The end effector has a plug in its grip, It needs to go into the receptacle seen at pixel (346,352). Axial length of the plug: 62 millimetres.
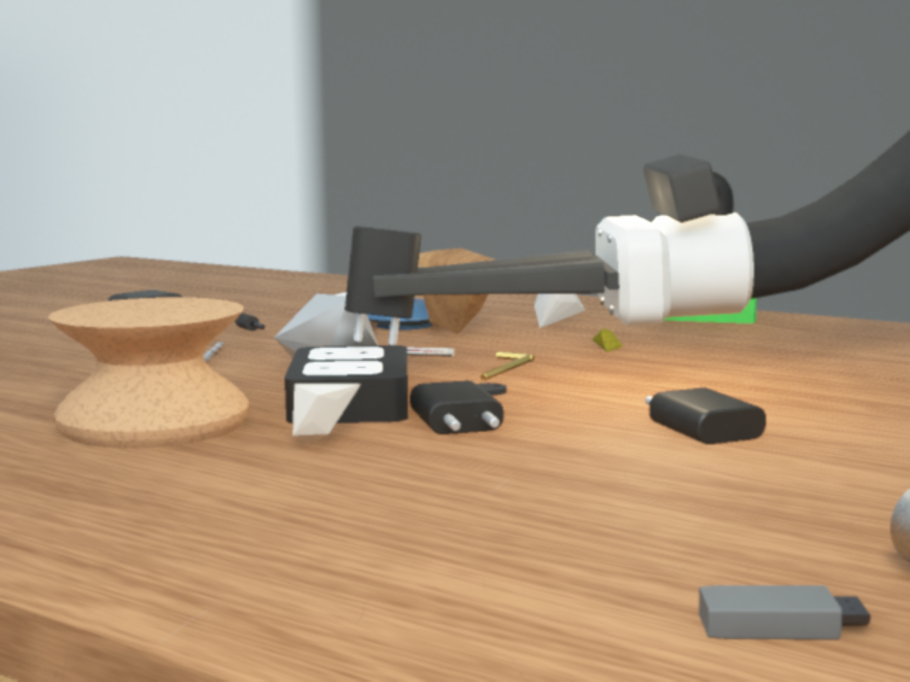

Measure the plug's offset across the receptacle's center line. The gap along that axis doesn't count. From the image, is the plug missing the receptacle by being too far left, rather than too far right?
No
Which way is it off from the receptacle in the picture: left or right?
Right
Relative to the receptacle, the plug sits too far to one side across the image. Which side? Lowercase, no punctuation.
right
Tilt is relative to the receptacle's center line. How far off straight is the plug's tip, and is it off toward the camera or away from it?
4°, toward the camera
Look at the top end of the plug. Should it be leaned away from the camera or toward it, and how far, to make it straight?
Toward the camera, 4 degrees
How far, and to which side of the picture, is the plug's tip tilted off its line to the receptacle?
8° to the left
